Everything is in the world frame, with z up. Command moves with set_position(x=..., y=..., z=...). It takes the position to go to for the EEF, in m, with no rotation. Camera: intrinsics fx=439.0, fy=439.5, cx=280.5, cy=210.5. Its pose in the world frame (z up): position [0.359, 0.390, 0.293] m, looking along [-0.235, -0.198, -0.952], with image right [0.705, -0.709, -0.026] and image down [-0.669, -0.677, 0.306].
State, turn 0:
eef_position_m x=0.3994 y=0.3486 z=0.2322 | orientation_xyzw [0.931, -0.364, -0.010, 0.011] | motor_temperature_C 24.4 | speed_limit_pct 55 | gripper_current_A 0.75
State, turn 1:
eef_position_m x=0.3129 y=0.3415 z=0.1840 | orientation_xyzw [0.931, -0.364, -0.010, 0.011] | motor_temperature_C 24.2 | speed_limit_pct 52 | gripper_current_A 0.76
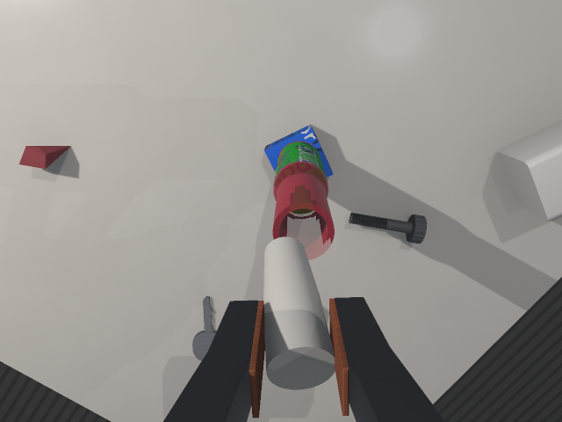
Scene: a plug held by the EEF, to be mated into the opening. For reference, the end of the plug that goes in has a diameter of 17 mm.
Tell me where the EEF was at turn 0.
x=0.3994 y=0.3486 z=0.2322

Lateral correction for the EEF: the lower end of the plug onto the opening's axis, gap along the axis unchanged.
set_position(x=0.3192, y=0.3384, z=0.1840)
